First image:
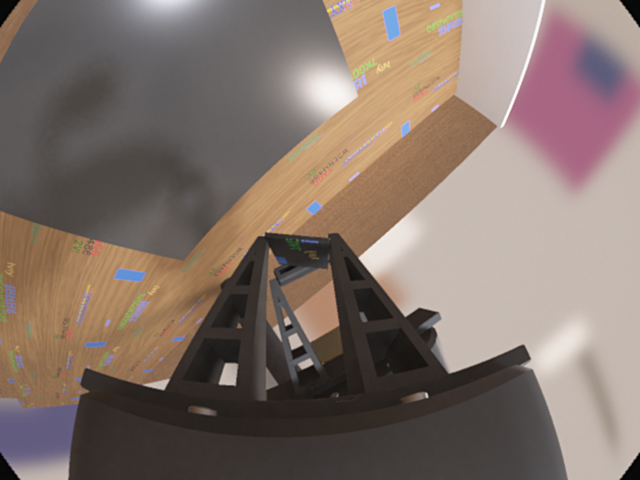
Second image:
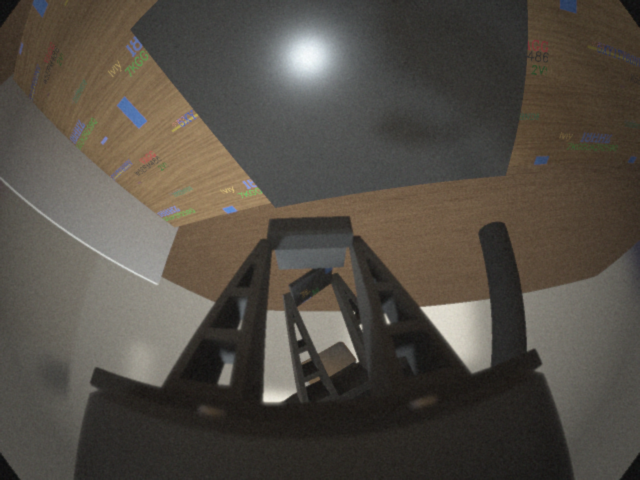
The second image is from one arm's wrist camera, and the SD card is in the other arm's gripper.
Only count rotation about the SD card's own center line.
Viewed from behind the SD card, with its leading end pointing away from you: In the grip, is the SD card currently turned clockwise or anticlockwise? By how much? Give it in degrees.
10° clockwise

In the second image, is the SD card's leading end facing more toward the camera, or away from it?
Toward
